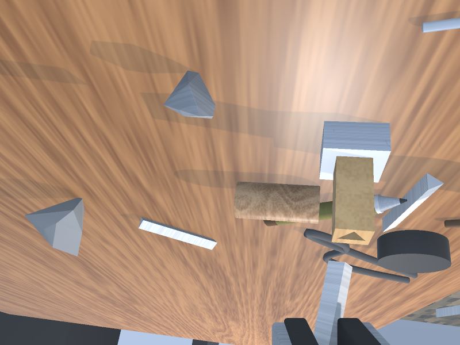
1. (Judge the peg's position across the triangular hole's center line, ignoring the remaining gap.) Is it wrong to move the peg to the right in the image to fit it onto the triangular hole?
No
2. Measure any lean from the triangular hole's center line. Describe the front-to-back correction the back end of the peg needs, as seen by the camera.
Leaning toward the camera
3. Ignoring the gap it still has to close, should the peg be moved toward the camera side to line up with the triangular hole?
No
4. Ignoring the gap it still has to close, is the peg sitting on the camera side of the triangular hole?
Yes
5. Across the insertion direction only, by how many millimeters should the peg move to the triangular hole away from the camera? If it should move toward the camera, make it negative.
+9 mm
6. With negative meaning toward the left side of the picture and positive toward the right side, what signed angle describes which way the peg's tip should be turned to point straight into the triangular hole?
-10°
